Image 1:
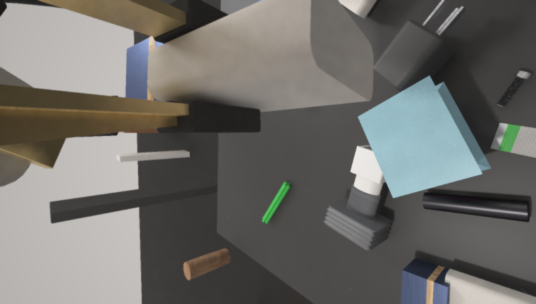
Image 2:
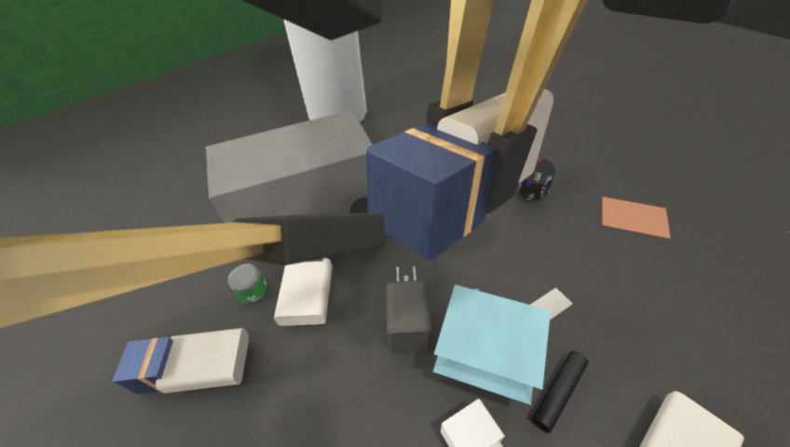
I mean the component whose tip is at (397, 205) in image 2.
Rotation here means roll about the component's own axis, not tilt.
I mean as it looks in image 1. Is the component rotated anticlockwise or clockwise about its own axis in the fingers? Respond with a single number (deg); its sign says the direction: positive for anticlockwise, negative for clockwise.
-4.9
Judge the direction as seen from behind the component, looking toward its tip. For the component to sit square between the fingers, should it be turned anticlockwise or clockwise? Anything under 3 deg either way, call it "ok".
Anticlockwise
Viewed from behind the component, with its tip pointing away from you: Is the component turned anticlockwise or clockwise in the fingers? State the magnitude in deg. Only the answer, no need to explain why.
4.9 deg clockwise
